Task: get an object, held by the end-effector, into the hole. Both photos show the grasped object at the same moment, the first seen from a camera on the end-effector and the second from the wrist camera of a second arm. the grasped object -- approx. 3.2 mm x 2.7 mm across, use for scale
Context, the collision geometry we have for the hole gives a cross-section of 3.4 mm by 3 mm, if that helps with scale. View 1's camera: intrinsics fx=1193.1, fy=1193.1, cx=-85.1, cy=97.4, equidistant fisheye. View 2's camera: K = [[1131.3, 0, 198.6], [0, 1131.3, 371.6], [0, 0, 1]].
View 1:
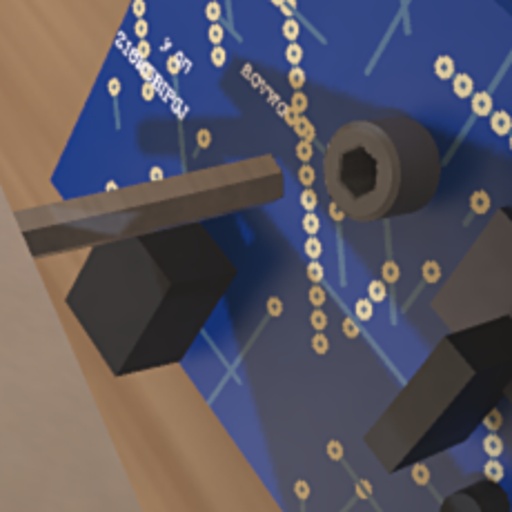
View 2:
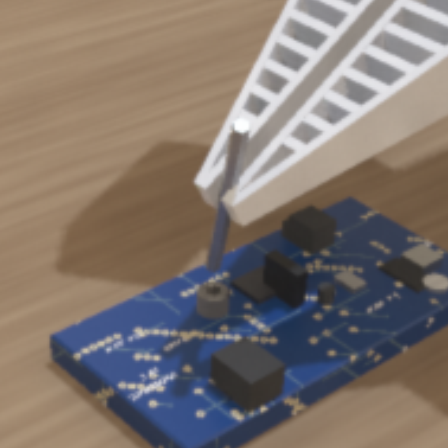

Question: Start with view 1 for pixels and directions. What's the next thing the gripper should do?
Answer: Tilt the object's rear end 5.3° up in the image and 20.9° toward the camera, pivoting on its tip. Shift the object 1 mm toward the camera. Then slide it straight in.

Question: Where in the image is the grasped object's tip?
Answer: [274, 177]

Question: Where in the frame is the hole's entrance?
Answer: [357, 172]

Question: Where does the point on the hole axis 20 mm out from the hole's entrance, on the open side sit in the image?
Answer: [117, 204]

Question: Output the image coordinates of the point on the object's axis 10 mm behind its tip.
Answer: [123, 213]

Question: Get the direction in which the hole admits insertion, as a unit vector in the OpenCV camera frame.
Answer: [0.87, -0.05, 0.49]

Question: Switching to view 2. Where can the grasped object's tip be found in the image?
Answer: [212, 266]

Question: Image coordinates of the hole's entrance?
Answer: [213, 289]

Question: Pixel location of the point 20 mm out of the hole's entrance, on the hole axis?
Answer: [217, 202]

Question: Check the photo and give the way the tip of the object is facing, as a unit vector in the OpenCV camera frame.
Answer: [-0.10, 0.48, 0.87]

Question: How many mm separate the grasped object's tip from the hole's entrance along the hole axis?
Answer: 6 mm

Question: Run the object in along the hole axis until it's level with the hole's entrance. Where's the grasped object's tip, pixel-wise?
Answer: [211, 293]

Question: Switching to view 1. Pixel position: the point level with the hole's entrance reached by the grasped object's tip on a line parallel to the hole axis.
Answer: [341, 168]
